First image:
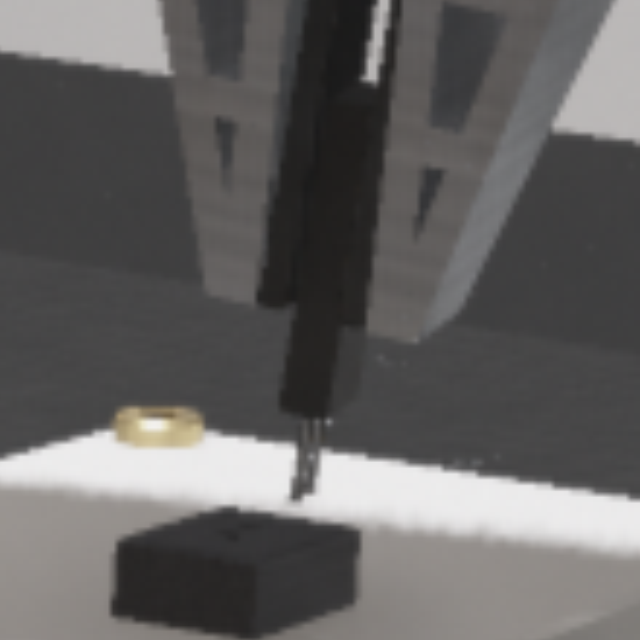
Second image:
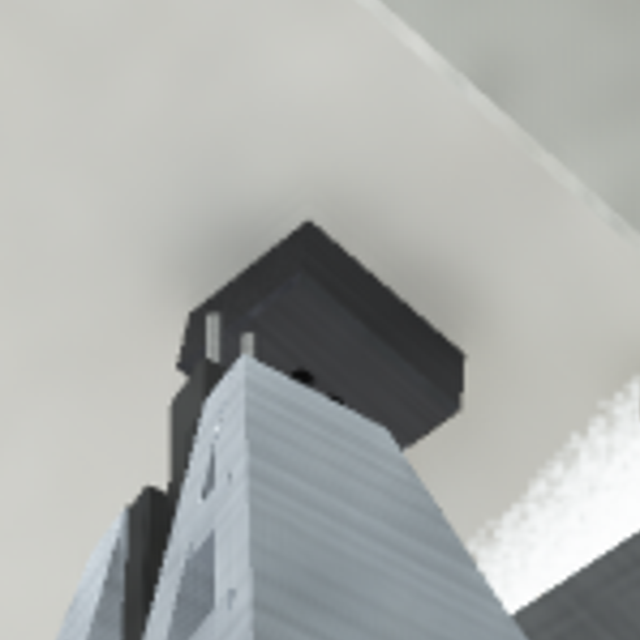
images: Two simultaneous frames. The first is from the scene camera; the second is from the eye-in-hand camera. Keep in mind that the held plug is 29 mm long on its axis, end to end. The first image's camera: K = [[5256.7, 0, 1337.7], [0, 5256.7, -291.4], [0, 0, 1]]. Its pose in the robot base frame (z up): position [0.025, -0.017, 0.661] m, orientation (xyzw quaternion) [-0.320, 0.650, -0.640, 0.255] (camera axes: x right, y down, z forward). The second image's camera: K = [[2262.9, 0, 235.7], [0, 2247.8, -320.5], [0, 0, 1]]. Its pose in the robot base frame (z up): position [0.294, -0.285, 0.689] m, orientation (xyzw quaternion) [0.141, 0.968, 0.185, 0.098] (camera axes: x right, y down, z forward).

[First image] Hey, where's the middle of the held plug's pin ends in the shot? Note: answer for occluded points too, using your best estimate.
(302,496)
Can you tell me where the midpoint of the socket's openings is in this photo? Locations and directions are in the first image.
(240,531)
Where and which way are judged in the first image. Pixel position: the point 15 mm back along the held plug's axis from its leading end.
(336,289)
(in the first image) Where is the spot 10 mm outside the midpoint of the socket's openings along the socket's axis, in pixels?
(250,384)
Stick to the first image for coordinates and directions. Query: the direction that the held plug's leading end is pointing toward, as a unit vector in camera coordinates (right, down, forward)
[-0.19, 0.97, 0.16]
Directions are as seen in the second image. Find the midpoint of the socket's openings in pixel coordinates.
(317,393)
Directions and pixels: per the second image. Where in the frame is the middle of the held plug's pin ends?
(232,329)
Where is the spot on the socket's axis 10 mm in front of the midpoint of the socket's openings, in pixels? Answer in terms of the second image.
(298,513)
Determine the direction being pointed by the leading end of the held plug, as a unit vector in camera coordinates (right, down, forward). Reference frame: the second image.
[-0.01, -0.34, 0.94]
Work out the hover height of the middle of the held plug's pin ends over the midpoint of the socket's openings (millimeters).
1.2
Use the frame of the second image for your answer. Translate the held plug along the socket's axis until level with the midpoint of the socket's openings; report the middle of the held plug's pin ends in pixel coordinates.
(235,315)
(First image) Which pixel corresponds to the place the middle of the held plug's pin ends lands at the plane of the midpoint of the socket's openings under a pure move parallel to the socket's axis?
(300,514)
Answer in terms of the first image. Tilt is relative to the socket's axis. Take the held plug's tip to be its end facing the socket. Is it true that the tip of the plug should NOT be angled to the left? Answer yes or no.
yes
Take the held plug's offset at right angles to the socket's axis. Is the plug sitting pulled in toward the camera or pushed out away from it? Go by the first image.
Pushed out away from the camera, 6.0 mm.
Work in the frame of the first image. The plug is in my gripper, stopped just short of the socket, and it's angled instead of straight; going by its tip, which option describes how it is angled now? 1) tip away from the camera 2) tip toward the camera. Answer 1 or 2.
1
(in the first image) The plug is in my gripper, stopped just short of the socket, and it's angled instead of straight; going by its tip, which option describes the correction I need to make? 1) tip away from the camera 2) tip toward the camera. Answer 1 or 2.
2
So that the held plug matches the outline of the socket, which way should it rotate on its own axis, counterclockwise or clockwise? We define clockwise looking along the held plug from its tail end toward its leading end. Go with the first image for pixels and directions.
Clockwise
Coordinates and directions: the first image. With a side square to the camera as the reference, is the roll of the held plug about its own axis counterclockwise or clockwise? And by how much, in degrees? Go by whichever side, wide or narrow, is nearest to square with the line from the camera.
Can't tell exactly from this view: probably between 36.0° clockwise and 16.0° counterclockwise. I'd look again from closer, or from another side.
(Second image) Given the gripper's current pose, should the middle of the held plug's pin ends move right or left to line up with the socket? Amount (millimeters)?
5.6 mm right
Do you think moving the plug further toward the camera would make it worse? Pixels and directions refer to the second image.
Yes
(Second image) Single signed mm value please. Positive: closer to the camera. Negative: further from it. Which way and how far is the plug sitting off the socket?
4.5
